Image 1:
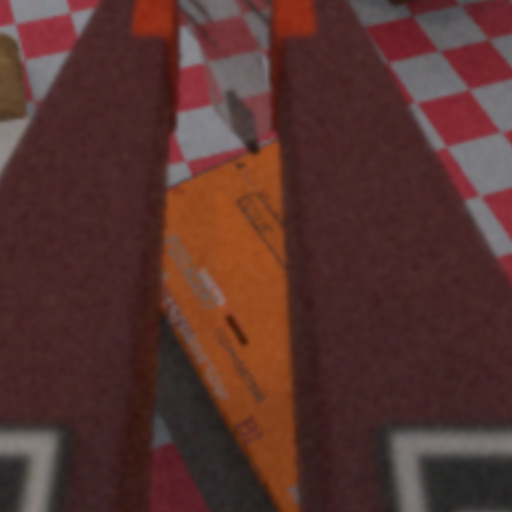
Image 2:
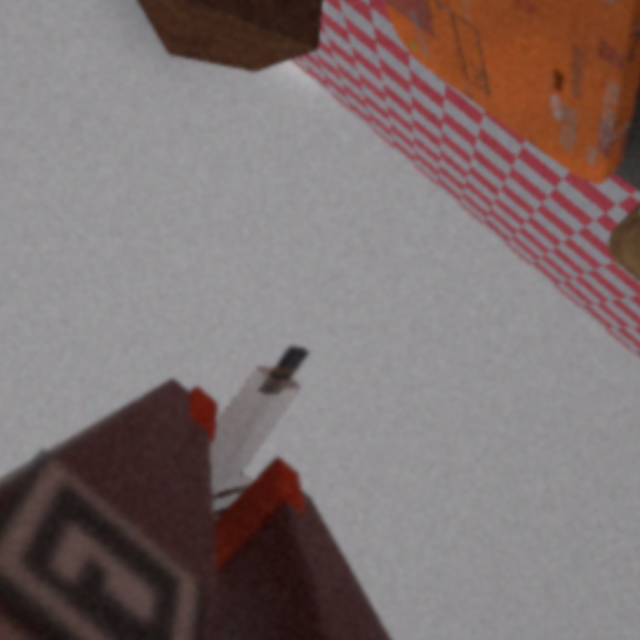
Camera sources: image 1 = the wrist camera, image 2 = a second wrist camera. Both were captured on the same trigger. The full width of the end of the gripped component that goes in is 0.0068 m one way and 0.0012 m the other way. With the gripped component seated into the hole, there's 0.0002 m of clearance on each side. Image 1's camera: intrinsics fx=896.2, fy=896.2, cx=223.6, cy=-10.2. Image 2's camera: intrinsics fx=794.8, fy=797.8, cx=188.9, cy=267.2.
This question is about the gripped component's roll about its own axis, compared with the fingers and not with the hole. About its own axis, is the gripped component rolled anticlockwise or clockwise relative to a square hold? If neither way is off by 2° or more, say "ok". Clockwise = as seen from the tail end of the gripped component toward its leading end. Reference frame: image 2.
anticlockwise

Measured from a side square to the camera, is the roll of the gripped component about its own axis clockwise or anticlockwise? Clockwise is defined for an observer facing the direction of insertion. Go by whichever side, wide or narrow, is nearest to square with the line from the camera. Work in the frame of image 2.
anticlockwise

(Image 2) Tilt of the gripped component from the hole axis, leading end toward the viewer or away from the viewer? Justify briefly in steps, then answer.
If it were straight, the gripped component would be seen about 97° from end-on
It's seen about 100° from end-on
Its tail end leans 100 - 97 = 3° away from the viewer, so its leading end points toward the viewer
Answer: toward
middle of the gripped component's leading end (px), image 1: (245, 142)
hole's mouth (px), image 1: (236, 329)
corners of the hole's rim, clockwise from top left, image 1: (223, 317), (230, 313), (249, 342), (242, 346)
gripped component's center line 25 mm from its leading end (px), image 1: (224, 21)
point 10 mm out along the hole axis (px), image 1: (238, 301)
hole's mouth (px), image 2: (558, 81)
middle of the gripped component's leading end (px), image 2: (300, 348)
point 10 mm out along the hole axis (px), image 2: (509, 131)
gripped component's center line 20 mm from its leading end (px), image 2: (229, 447)
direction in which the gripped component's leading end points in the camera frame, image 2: [0.55, -0.82, -0.17]
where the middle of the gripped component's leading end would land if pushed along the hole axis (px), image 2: (558, 81)
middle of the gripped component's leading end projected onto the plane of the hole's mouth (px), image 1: (236, 329)

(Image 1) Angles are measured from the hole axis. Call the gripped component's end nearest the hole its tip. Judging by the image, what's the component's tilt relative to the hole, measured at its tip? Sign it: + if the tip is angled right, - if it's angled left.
9°

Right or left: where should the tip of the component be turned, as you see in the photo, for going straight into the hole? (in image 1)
left
